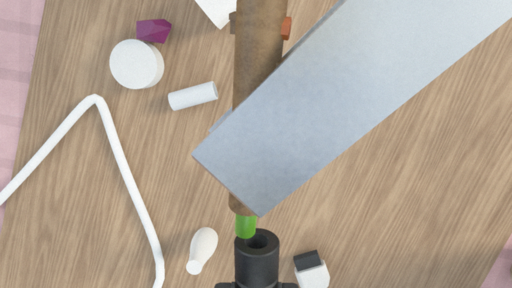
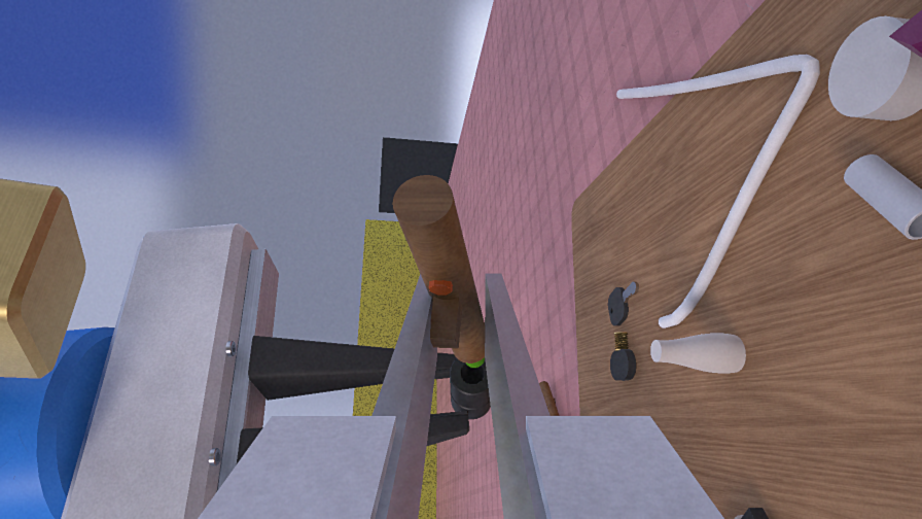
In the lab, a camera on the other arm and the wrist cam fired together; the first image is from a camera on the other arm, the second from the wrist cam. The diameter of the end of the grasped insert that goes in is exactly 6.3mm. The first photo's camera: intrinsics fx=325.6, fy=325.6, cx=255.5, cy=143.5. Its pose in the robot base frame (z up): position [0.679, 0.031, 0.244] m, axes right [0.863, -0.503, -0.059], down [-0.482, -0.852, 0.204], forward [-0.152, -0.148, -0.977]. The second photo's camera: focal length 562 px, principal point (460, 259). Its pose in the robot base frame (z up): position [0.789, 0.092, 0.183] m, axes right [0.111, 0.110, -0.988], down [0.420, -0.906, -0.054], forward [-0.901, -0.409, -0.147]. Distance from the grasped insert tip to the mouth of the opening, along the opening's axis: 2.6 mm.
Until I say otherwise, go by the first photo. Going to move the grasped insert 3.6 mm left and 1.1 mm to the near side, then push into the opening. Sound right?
Not yet. That move goes the wrong way. Tilt the grasped insert's back end 4° left and 8° to the far side, pivoting on its tip. Shift the grasped insert 3.6 mm right and 1.1 mm to the near side. Then push it straight in.
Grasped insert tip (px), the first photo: (244, 231)
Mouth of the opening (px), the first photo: (256, 240)
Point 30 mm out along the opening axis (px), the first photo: (257, 149)
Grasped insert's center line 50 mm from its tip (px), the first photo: (256, 71)
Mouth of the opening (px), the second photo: (472, 372)
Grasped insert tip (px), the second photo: (474, 357)
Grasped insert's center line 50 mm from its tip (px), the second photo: (450, 284)
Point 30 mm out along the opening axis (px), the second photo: (474, 327)
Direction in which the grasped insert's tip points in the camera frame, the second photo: [0.13, 0.49, 0.86]
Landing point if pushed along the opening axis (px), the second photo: (474, 361)
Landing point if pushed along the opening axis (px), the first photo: (245, 238)
